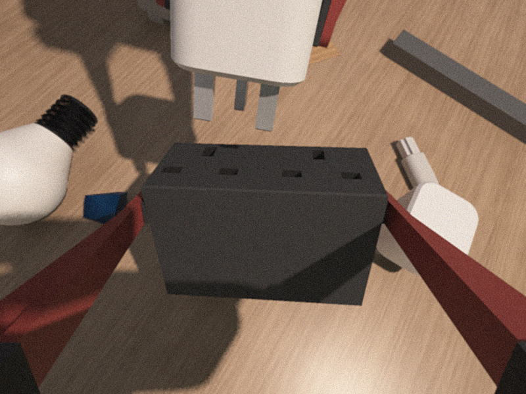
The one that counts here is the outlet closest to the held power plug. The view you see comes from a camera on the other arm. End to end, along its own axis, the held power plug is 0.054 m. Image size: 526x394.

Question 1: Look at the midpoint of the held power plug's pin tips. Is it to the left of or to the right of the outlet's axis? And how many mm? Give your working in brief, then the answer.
Tip at x=237, y=114, outlet at x=205, y=159
Gap along the axis ≈ 18.0 mm
Pushed straight in, it lands at x=239, y=156
Its miss has a component of 34.2 px to the right
Scale that way ≈ 2.44 px/mm
Offset = 34.2 / 2.44 = 14.0 mm
Answer: right, 14.0 mm

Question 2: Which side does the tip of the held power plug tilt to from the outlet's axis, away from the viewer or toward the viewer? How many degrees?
away, 3°

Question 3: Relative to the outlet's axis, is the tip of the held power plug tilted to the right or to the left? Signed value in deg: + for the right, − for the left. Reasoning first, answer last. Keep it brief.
Tip at x=237, y=114
30 mm back along its center line: x=246, y=28
If it were straight, that would be at x=233, y=26
The difference has a component of 12.9 px to the right
At about 3.0 px/mm, that's 12.9 / 3.0 = 4.3 mm
Its tail end leans asin(4.3 / 30) = 8° that way, so its tip points to the left
Answer: -8

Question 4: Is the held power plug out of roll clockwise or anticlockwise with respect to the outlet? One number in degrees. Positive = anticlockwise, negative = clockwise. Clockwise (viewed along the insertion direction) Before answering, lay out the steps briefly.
Across its tip, its midline runs from x=201, y=108 to x=273, y=120
Matched to the outlet, that would run from x=201, y=108 to x=273, y=120
So it's rolled about 0°
Answer: 0

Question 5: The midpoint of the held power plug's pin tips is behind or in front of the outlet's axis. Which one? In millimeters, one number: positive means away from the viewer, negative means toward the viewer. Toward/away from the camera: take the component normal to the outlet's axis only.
0.5

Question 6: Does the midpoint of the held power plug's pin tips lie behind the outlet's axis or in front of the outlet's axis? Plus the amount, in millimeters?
behind, 0.5 mm
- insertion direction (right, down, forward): [0.01, 0.84, 0.55]
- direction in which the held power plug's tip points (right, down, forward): [-0.14, 0.81, 0.57]
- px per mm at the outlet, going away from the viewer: 1.1
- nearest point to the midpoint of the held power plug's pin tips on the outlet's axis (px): x=200, y=116
